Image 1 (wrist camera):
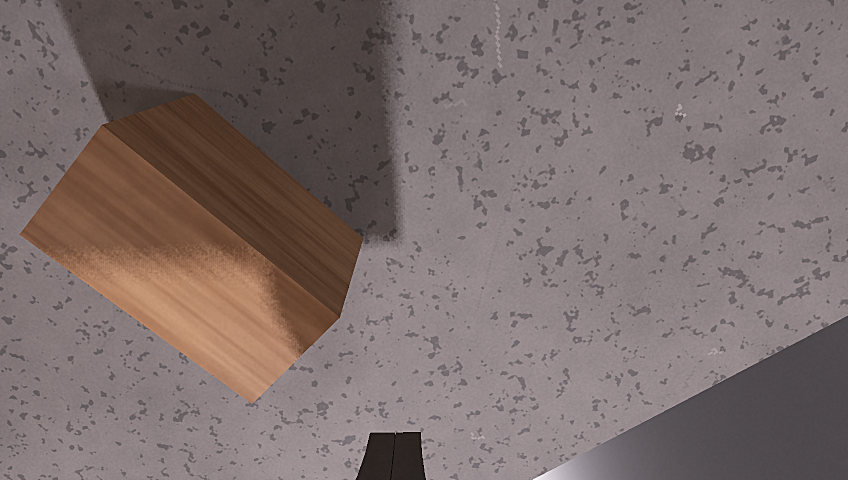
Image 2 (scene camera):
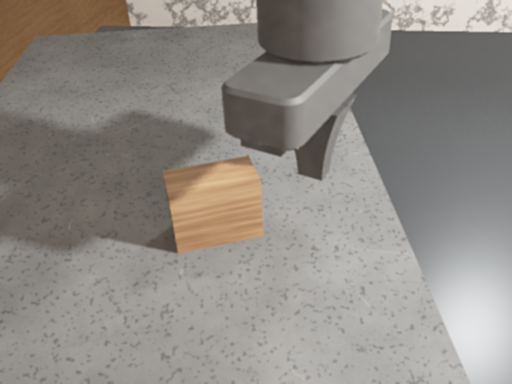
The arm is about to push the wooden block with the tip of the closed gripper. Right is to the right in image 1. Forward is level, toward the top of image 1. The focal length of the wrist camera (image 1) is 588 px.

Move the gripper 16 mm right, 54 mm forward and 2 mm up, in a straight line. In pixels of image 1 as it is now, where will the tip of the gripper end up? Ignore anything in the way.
[473, 247]

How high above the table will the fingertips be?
39 mm

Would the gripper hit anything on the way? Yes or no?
No
